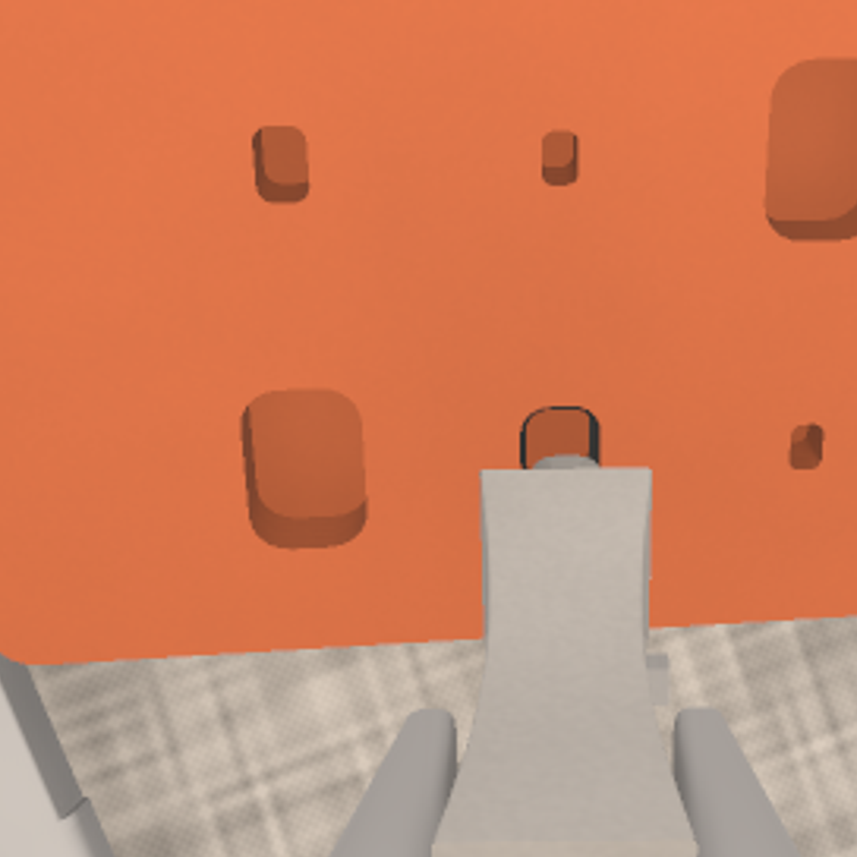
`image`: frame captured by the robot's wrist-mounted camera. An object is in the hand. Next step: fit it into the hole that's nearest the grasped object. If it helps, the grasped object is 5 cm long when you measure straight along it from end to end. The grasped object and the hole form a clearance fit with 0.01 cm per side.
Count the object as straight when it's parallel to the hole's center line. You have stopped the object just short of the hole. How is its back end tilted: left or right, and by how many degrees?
Left, 5°
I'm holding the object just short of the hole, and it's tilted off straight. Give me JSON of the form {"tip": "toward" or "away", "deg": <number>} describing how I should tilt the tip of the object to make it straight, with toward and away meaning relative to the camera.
{"tip": "toward", "deg": 2}
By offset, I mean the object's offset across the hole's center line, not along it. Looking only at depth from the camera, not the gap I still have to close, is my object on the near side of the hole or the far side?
It's on the near side.
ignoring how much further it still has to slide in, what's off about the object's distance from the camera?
it's too close
